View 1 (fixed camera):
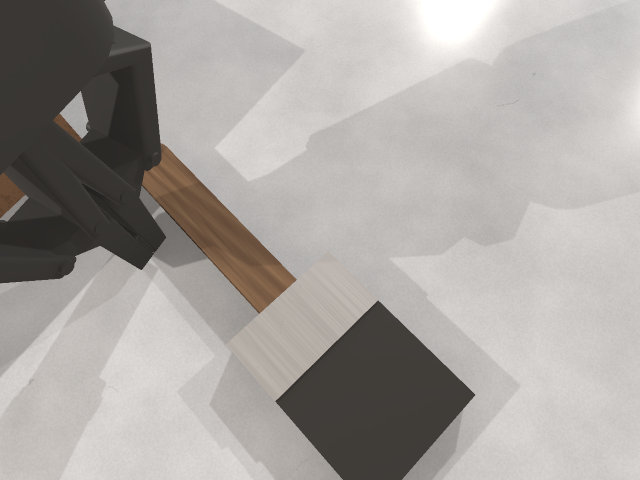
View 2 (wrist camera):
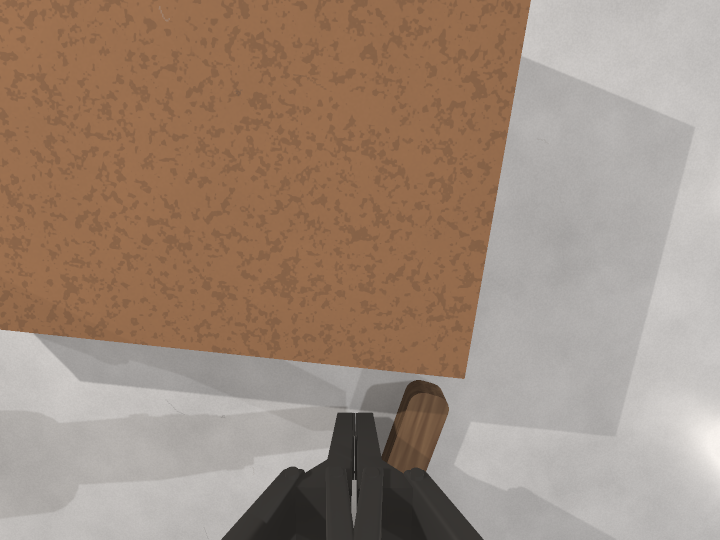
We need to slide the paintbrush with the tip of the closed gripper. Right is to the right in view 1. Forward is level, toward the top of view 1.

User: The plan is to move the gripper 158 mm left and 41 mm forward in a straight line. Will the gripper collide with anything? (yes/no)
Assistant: yes
